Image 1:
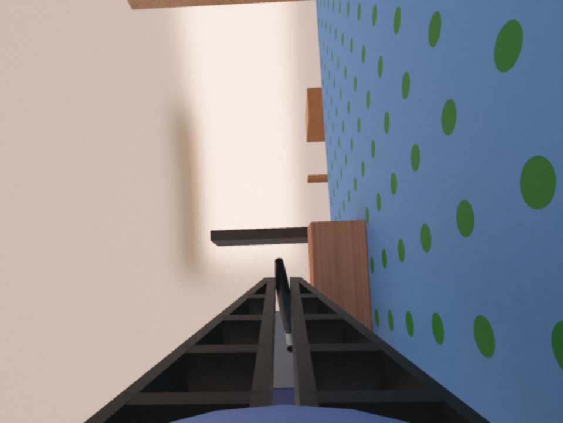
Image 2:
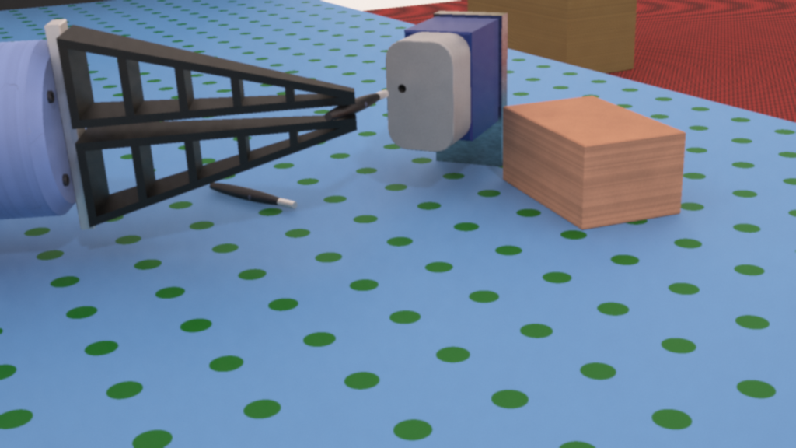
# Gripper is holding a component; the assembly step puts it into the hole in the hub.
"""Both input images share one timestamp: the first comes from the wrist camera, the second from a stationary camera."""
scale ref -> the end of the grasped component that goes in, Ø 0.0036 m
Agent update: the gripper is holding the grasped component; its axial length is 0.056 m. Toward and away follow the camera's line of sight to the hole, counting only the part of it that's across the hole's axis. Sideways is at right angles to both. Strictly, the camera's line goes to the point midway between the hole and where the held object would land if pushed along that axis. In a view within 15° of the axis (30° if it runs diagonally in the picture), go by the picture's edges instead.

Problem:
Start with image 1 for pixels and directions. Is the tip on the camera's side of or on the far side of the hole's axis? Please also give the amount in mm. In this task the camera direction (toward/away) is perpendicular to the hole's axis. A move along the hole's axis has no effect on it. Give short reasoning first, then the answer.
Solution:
Image 1: tip at [290, 342], hole at [290, 348]
Image 2: tip at [385, 93], hole at [402, 88]
Let g be the gap along the axis, d the offset away from image 1's camera, and s the offset to the right in image 1
s ≈ 0.0 mm
In image 1 it looks 3.0 mm out along the axis: 0.54 g + 0.84 d = 3.0
In image 2 it looks 7.7 mm out along the axis: 0.44 g - 0.79 d + 0.42 s = 7.7
Solving: g = 11.1 mm, d = -3.6 mm
Answer: 3.6 mm to the camera's side
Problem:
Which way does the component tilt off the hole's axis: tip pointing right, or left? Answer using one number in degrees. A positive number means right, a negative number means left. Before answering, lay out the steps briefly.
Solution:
Tip at [290, 342]
50 mm back along its center line: [280, 271]
If it were straight, that would be at [286, 270]
The difference has a component of 6.3 px left
At about 2.44 px/mm, that's 6.3 / 2.44 = 2.6 mm
Its rear end leans asin(2.6 / 50) = 3° that way, so its tip points right
Answer: +3
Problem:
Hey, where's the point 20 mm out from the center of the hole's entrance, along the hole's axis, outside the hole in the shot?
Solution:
[289, 324]
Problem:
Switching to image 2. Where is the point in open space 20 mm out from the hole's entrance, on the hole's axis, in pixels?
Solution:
[384, 98]
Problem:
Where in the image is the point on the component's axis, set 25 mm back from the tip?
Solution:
[361, 103]
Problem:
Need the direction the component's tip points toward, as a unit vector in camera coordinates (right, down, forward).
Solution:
[0.39, -0.28, 0.87]
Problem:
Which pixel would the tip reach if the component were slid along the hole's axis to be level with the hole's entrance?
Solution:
[394, 88]
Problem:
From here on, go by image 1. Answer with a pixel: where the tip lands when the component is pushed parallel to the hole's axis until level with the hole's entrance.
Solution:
[291, 355]
